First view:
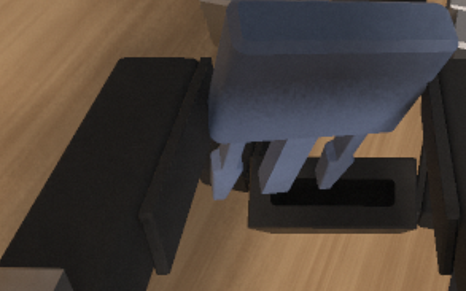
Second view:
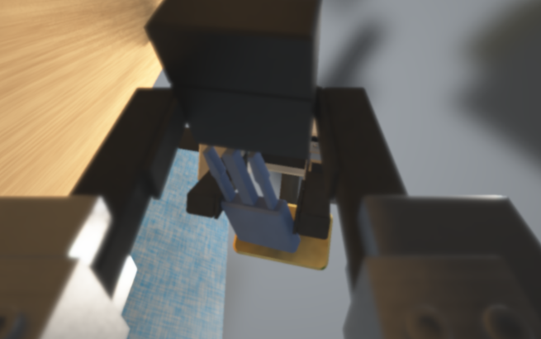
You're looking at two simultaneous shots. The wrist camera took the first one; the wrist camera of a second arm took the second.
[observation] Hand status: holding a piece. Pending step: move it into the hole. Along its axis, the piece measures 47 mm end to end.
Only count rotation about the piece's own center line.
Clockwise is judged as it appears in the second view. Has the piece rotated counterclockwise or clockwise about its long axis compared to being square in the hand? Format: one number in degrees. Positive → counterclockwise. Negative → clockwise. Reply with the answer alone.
-13
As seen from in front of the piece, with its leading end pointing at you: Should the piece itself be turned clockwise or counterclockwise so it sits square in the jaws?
Counterclockwise
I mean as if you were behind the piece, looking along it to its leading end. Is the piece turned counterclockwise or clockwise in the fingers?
Counterclockwise
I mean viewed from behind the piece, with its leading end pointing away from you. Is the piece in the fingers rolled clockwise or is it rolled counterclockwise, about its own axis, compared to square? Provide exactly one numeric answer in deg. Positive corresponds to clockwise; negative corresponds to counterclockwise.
-13
